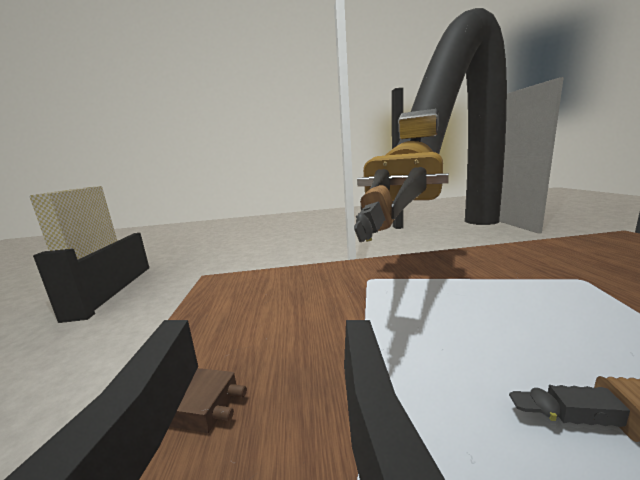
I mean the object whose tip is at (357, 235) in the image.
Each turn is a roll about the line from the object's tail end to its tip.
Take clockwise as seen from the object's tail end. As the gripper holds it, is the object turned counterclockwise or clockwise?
clockwise

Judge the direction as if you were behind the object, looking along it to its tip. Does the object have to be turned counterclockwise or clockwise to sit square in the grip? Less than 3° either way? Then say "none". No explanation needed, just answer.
counterclockwise

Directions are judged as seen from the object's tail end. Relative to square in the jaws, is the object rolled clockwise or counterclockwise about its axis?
clockwise
